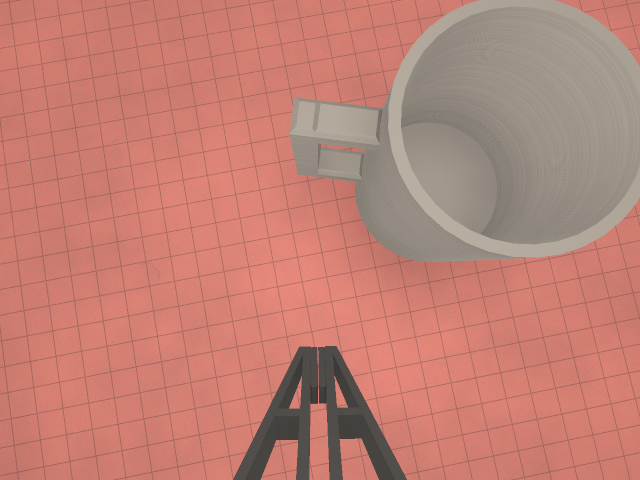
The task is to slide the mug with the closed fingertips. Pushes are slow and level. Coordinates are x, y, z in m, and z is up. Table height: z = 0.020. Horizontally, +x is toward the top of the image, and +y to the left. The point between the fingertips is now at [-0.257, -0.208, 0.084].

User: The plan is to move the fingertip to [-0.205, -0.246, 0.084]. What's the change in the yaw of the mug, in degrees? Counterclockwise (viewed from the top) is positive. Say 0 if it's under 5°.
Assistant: 0

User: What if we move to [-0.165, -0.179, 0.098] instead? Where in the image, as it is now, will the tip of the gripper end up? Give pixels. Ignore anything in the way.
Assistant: [217, 33]

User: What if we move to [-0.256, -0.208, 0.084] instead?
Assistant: [317, 349]
